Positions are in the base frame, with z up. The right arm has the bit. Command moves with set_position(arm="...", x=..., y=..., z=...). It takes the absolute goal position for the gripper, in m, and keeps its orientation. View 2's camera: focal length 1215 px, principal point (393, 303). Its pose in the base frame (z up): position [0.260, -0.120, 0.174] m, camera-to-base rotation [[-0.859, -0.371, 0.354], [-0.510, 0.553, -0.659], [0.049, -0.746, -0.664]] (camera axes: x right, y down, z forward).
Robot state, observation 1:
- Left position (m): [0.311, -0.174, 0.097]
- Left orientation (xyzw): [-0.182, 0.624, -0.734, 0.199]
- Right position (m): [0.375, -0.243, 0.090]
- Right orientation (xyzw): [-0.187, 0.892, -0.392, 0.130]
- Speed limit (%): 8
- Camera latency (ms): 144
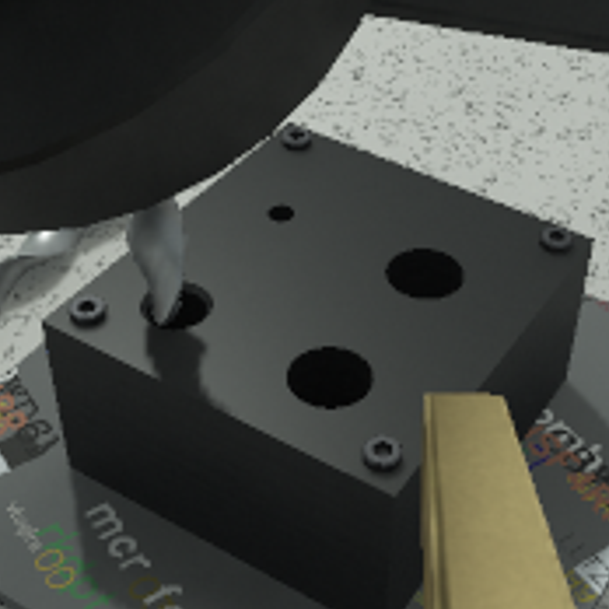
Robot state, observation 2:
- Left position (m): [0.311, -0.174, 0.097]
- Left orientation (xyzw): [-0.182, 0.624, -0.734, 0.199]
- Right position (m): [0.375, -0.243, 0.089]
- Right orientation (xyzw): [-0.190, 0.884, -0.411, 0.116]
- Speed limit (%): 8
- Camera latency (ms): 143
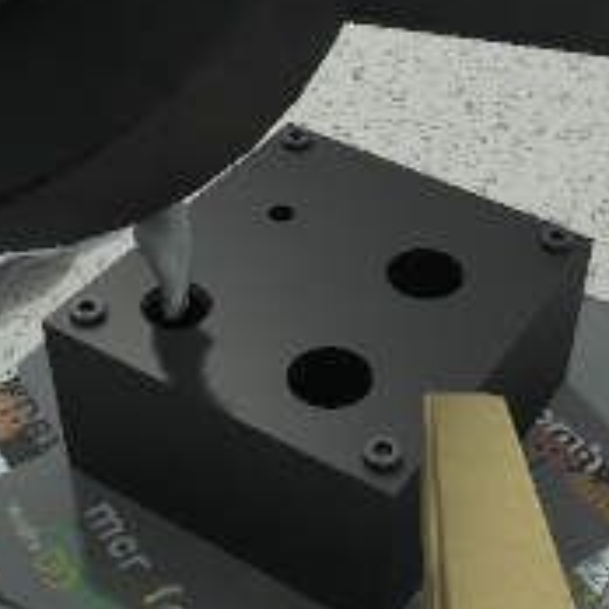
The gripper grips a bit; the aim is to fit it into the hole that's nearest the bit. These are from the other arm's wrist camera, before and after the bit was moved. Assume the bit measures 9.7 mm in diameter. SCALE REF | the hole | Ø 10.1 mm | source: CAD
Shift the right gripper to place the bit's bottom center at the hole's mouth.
set_position(arm="right", x=0.375, y=-0.243, z=0.088)

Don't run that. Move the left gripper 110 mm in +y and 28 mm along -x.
set_position(arm="left", x=0.283, y=-0.064, z=0.097)
